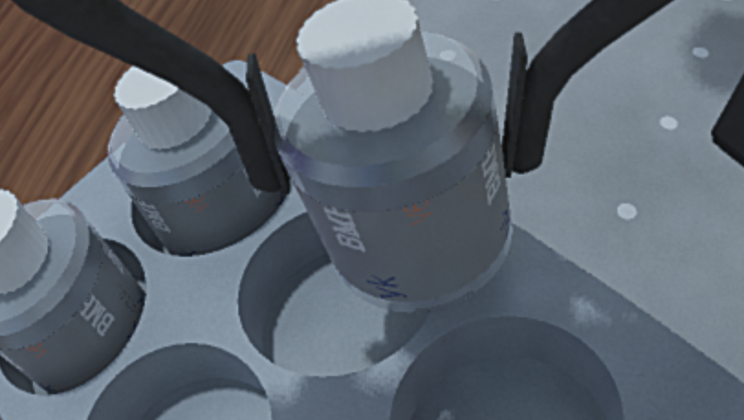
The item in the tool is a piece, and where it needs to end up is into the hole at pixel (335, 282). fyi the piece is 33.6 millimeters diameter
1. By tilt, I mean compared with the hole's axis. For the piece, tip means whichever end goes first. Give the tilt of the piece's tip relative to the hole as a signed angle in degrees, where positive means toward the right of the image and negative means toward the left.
+3°

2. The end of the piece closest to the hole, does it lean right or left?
It leans right.

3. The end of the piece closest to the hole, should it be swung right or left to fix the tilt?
It should be swung left.

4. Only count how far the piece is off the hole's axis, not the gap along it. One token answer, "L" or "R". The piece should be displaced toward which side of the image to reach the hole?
L

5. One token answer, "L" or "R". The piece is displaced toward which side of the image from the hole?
R

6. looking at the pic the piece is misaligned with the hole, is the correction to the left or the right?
to the left
